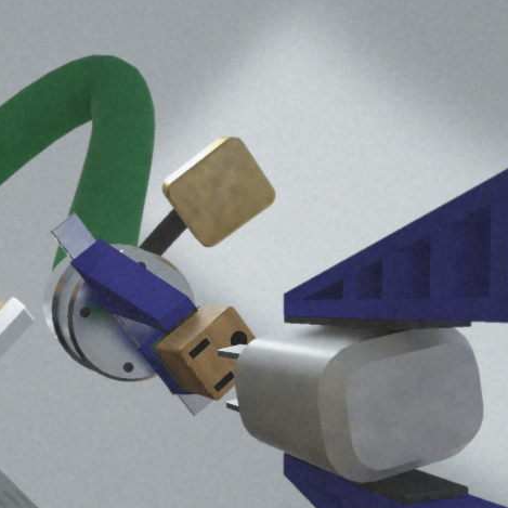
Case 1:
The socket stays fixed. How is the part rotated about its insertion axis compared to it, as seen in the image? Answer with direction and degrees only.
clockwise 28.2 degrees
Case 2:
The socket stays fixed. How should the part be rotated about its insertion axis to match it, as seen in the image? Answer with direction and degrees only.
counterclockwise 28.2 degrees
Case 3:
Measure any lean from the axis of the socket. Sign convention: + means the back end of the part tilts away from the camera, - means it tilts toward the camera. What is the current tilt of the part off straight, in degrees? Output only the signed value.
-1.9
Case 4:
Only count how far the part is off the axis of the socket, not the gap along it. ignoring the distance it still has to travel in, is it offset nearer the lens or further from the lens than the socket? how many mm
nearer the lens, 6.4 mm
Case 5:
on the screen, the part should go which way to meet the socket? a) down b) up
b
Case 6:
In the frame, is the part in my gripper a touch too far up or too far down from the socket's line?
down
